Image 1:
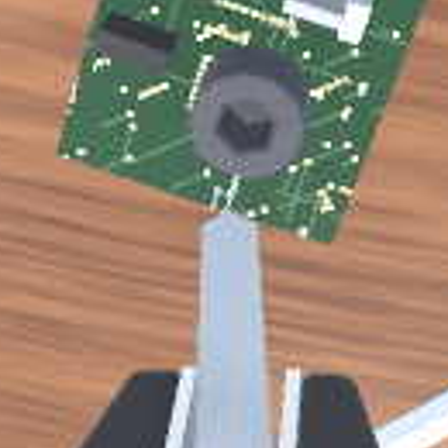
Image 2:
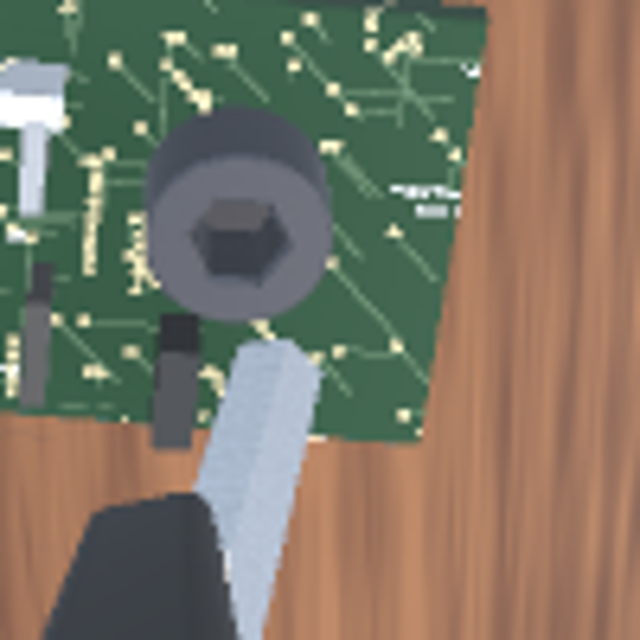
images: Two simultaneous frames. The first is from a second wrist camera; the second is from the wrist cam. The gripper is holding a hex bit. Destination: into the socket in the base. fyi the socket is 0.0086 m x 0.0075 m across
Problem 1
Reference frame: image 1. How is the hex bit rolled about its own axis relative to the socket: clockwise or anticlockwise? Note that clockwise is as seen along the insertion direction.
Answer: anticlockwise
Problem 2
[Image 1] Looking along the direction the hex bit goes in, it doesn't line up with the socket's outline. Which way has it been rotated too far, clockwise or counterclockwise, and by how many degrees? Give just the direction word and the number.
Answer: counterclockwise 19
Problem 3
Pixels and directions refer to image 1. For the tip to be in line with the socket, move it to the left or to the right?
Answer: left
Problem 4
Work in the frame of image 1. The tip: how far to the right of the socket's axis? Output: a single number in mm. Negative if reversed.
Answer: 1.5
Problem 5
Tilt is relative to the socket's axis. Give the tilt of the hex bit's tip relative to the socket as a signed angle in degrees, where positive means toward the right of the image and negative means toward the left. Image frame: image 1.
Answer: -6°
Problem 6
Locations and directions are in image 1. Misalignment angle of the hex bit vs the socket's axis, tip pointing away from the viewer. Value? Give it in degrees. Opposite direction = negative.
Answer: 8
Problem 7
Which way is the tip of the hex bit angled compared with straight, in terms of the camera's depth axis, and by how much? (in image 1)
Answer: Away from the camera, 8°
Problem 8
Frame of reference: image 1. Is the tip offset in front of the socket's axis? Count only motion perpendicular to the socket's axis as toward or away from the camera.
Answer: no
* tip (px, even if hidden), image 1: [230, 237]
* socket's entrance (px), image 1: [246, 128]
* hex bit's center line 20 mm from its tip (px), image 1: [231, 310]
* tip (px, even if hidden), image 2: [274, 377]
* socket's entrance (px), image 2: [237, 242]
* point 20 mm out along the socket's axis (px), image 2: [241, 357]
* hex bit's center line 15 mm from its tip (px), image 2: [250, 463]
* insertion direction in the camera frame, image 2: [0.00, -0.52, 0.85]
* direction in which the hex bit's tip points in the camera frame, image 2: [0.15, -0.43, 0.89]
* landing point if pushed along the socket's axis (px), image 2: [265, 227]
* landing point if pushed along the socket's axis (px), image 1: [253, 145]
